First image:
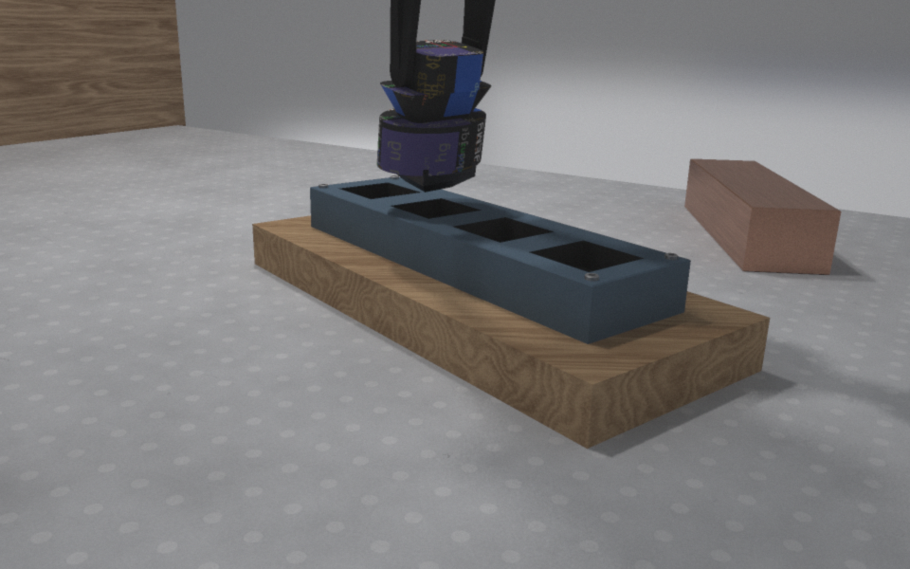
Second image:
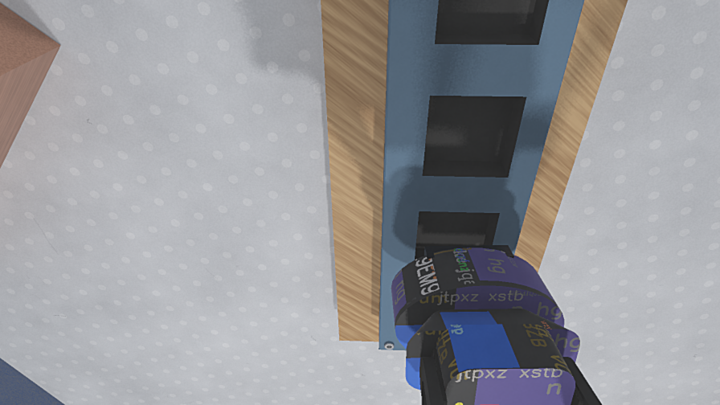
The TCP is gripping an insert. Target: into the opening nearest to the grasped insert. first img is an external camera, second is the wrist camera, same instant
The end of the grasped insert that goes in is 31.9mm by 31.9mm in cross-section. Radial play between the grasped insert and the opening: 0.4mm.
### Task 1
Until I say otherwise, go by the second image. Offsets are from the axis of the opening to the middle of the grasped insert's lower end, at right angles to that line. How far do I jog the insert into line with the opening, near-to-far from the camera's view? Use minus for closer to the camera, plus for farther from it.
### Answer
-4.9 mm
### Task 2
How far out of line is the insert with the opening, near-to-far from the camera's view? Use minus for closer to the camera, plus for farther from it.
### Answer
+4.9 mm
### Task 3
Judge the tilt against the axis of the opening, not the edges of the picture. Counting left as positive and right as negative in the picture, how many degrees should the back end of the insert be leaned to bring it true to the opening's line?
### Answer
5°
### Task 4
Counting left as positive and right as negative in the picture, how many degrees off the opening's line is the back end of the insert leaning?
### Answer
-5°
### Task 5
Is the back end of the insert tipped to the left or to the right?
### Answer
right
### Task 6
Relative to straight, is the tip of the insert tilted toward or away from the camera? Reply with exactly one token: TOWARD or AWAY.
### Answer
AWAY
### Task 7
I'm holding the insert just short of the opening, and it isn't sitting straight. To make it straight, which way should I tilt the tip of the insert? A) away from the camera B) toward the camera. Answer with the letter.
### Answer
B
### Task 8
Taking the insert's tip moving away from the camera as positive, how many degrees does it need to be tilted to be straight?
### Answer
-9°
